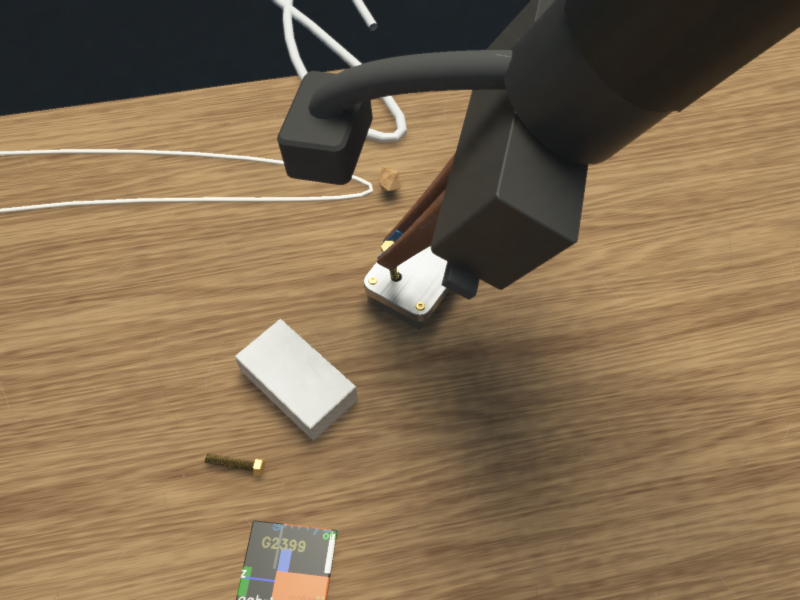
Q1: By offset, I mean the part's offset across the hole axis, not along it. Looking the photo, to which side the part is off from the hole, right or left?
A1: Left

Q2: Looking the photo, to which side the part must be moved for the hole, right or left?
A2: Right

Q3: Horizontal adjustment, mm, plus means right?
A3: 0.8 mm

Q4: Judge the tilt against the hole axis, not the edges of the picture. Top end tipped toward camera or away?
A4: toward

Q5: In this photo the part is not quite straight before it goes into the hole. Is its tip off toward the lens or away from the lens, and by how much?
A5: Away from the lens, 3°

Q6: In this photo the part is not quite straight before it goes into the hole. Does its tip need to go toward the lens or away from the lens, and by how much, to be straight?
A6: Toward the lens, 3°

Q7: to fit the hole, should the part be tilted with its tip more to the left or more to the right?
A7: left

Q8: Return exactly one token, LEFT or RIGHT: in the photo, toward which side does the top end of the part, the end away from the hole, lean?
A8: LEFT
